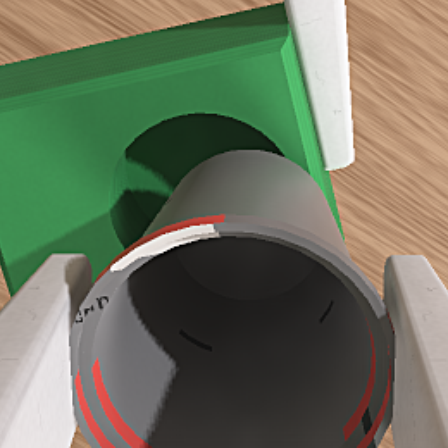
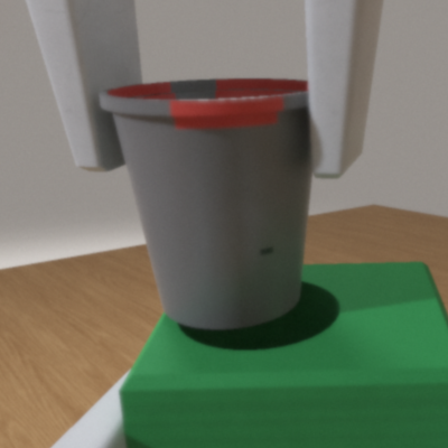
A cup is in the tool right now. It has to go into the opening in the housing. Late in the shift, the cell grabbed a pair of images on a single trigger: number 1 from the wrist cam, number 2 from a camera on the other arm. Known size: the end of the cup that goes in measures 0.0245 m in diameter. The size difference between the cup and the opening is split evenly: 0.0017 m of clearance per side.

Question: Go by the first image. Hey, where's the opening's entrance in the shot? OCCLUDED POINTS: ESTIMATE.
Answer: (204, 203)

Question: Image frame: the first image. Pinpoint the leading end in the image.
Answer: (248, 227)

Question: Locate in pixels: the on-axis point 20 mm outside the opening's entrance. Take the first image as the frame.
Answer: (190, 268)

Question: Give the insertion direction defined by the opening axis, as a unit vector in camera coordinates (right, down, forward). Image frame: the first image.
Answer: [0.00, -0.25, 0.97]

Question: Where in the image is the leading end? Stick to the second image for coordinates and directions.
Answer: (232, 297)

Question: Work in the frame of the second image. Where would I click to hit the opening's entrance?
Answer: (259, 309)

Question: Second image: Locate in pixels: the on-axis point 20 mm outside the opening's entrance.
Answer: (253, 199)

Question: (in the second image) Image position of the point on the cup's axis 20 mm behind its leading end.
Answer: (224, 190)

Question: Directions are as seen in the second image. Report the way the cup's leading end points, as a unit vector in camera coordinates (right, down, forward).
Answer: [0.02, 0.96, 0.29]

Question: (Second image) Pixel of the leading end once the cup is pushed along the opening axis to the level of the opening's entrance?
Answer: (232, 298)

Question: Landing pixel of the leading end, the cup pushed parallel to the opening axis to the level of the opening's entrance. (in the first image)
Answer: (248, 227)

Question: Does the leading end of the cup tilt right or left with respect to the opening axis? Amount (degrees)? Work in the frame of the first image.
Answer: 0.2° right

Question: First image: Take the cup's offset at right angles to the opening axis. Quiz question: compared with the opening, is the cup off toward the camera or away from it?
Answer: Away from it

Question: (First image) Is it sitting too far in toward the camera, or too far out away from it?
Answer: Too far out away from it

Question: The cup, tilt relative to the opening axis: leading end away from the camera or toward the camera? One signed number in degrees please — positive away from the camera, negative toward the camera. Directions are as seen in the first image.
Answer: -0.1

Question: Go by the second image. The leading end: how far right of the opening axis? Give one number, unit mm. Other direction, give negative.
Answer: -4.7

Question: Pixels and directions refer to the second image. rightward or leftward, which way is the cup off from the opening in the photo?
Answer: leftward
